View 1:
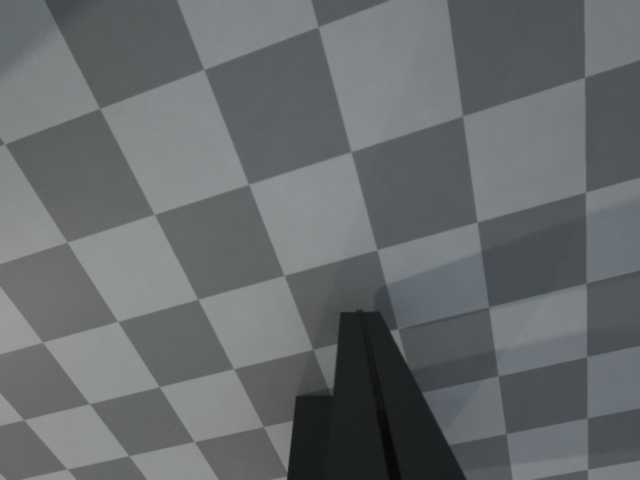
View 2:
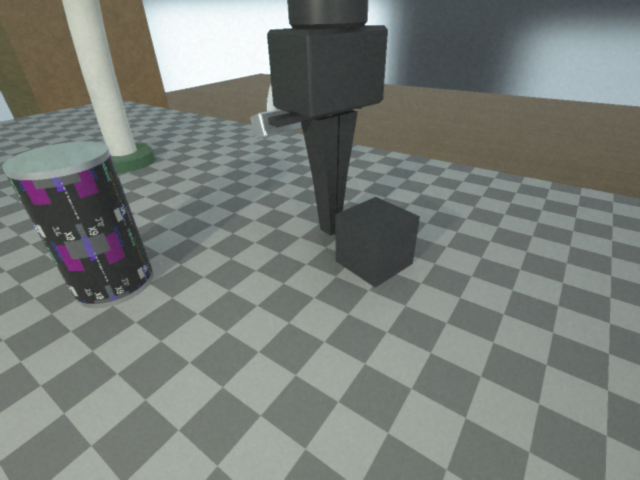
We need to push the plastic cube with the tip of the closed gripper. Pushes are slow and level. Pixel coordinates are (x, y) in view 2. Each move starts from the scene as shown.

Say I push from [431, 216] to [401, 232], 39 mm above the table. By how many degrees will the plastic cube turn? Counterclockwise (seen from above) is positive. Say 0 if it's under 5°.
-18

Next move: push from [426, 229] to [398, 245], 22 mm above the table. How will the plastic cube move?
It slides, and turns clockwise by about 10° (seen from above).

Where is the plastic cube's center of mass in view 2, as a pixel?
[375, 239]

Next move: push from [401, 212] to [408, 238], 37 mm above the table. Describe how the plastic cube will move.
It slides, and turns clockwise by about 30° (seen from above).

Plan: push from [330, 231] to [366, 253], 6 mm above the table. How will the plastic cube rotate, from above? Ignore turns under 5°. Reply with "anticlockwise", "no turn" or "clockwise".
no turn

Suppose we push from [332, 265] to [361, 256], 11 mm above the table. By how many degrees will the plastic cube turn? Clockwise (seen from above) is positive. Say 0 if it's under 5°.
0

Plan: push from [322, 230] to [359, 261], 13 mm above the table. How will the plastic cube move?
It slides, and turns counterclockwise by about 35° (seen from above).

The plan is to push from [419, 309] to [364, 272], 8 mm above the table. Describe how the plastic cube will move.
It slides, and turns clockwise by about 25° (seen from above).

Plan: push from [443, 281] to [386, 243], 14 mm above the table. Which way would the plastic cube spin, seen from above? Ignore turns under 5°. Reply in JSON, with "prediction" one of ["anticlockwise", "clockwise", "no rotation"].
{"prediction": "anticlockwise"}

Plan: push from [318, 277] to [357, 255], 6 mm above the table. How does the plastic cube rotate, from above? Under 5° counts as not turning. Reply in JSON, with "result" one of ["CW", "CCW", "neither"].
{"result": "CW"}
